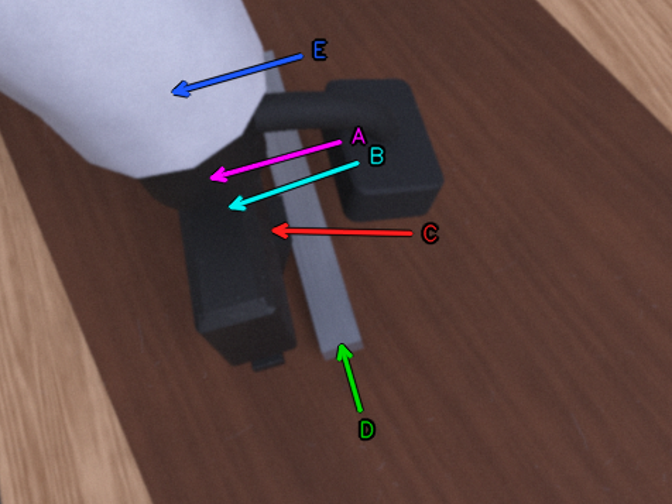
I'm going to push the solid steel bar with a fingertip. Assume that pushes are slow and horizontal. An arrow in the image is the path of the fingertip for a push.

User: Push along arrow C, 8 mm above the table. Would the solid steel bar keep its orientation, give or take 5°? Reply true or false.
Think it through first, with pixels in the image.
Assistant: The push goes from [410, 233] to [274, 230].
In the image, it goes mostly left.
The center of mass is at [296, 188].
The push's line passes below the center of mass.
Pushing left, below the center of mass, turns it clockwise.
Answer: false
